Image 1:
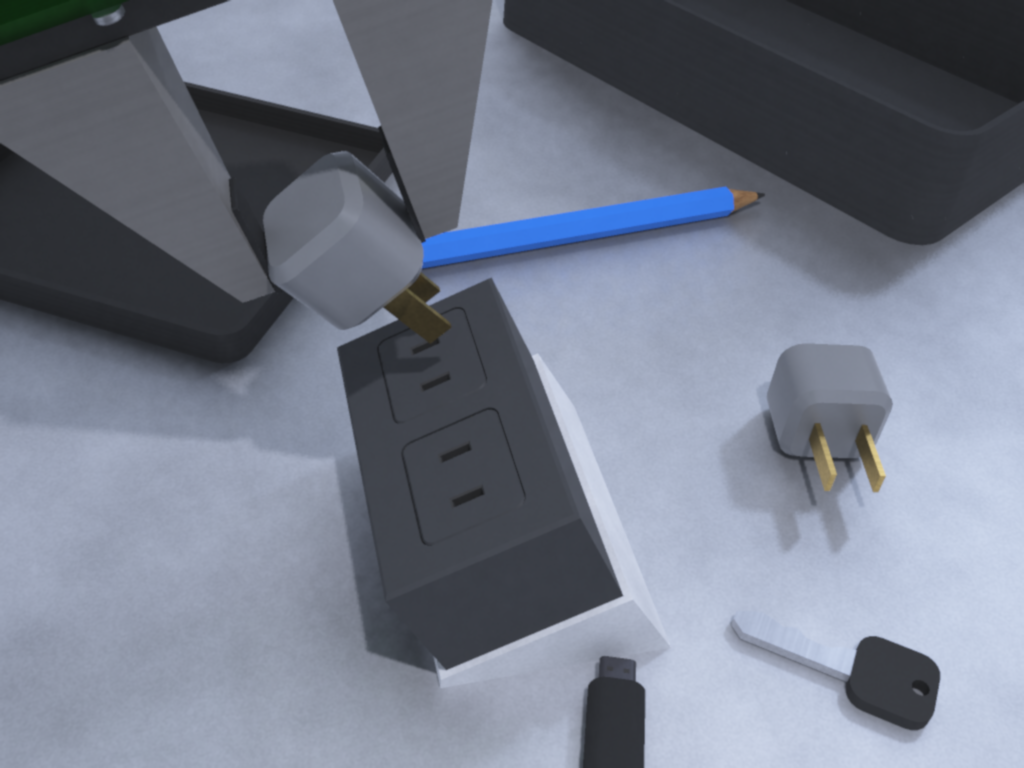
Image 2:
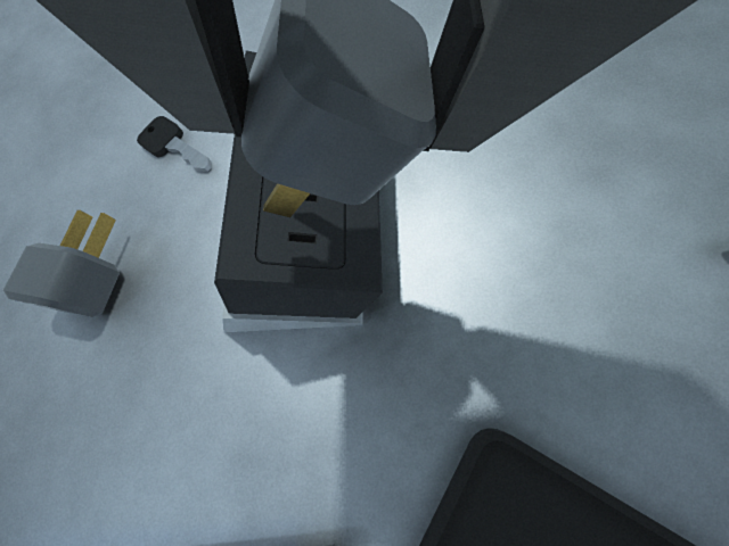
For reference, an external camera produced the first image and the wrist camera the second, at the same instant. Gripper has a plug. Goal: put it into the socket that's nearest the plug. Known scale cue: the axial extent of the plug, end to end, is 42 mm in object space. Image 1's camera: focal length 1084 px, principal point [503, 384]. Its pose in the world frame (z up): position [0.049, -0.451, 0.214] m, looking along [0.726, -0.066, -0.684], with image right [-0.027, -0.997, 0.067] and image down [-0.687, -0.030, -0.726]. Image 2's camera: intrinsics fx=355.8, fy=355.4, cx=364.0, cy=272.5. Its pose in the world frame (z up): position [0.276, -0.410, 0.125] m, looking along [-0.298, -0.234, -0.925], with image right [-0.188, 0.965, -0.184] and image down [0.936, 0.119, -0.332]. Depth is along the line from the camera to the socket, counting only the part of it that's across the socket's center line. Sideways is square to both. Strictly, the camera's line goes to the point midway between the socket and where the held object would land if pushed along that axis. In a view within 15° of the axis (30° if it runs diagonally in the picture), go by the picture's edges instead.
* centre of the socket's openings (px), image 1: [429, 363]
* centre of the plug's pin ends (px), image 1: [435, 315]
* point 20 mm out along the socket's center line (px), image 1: [394, 306]
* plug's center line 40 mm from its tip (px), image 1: [309, 214]
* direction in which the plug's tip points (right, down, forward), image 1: [0.59, 0.46, 0.66]
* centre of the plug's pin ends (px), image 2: [278, 188]
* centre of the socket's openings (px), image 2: [303, 216]
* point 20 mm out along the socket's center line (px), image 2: [311, 173]
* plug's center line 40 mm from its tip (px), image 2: [367, 52]
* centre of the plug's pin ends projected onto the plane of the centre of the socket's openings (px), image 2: [277, 214]
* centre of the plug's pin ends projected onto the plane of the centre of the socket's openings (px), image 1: [456, 351]
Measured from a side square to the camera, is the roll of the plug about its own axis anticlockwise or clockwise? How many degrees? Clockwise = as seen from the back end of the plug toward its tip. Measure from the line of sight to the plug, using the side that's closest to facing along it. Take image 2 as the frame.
anticlockwise, 23°
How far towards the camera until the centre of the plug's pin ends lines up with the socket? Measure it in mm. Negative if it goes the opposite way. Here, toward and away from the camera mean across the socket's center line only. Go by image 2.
0
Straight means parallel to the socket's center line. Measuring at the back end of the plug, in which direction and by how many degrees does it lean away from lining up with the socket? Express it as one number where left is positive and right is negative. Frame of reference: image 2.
-17°
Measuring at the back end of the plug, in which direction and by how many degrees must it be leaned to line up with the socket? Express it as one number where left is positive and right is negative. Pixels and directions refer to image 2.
+17°
